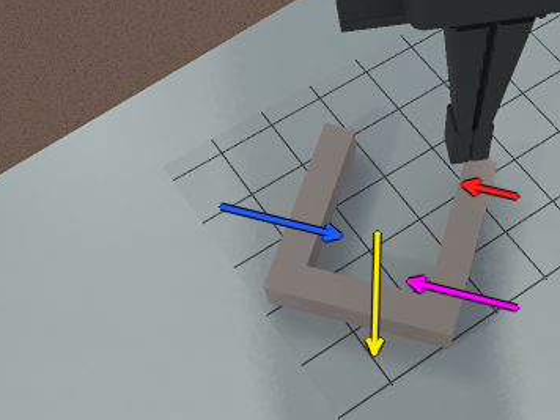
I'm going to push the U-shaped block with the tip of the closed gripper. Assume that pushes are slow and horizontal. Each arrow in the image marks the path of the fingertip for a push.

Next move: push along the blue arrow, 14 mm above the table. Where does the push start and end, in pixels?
From (222, 206) to (338, 235)

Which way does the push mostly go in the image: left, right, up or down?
right

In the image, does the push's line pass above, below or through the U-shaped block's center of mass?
Through it

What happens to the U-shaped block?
It slides along with almost no turn.
